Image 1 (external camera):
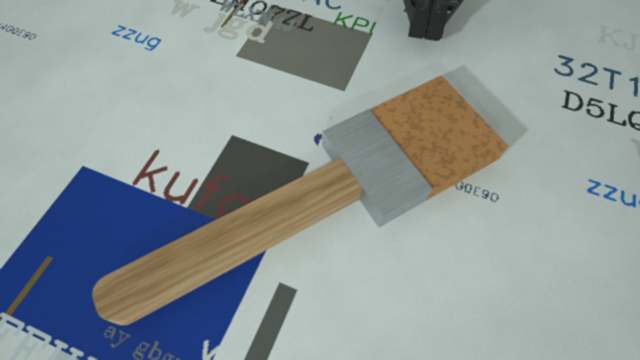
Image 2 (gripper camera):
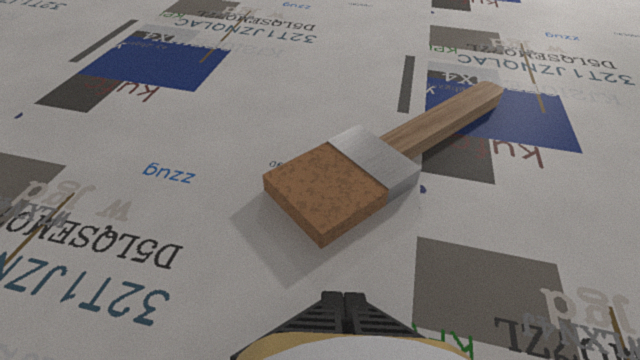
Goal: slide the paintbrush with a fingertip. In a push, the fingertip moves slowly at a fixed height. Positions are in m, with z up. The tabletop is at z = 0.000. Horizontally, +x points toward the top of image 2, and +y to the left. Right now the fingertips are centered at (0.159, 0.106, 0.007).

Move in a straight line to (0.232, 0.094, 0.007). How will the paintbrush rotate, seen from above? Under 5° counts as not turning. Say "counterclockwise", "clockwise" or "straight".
clockwise

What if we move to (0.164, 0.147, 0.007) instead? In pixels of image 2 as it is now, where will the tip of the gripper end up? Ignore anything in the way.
(245, 292)

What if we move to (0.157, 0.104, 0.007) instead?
(348, 308)

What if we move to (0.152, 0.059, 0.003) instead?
(458, 326)

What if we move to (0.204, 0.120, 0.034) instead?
(311, 179)
